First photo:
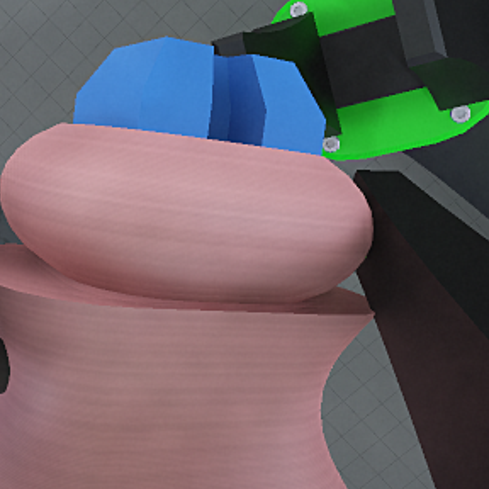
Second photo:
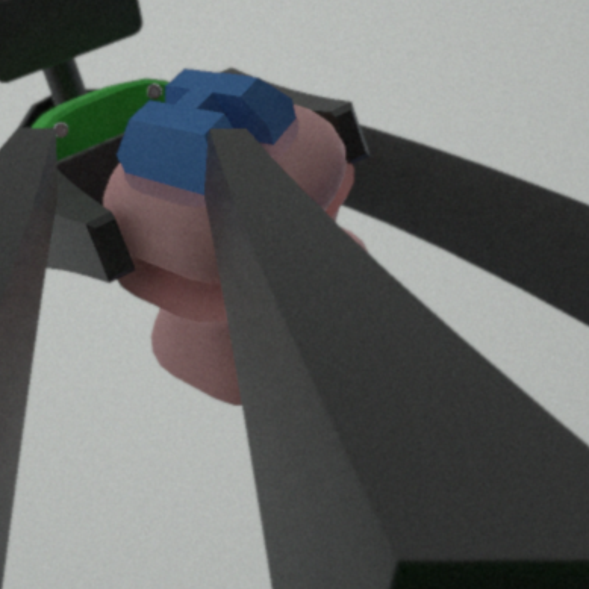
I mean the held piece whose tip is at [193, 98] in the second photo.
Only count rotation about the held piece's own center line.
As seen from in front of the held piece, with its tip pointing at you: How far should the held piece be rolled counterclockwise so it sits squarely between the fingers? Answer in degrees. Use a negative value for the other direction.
-24
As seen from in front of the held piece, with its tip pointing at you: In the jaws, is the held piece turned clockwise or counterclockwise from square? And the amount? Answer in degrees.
24° counterclockwise
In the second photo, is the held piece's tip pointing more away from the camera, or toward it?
Toward
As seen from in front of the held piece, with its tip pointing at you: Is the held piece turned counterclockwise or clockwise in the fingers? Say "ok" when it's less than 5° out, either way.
Counterclockwise
